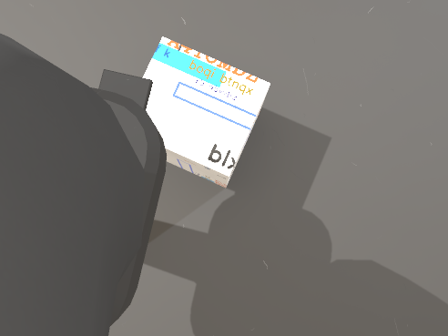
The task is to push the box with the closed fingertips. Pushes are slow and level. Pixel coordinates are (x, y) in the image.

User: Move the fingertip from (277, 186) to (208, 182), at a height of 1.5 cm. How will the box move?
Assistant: It slides, and turns clockwise by about 25° (seen from above).
